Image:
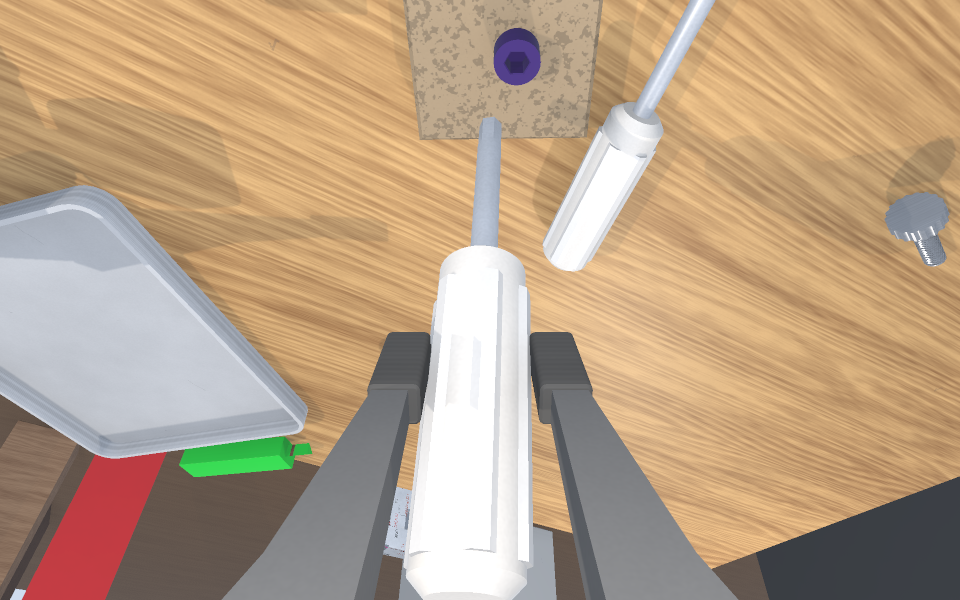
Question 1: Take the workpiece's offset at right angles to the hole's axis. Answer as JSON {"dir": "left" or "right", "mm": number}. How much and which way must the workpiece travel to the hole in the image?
{"dir": "right", "mm": 7.8}

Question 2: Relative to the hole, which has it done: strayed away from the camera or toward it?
away

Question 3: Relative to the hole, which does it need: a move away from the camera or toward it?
toward

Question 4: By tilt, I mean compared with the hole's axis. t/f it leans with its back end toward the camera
false

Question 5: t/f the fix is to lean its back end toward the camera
true

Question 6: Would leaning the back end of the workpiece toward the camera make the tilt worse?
No

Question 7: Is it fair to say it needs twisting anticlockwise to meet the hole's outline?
No
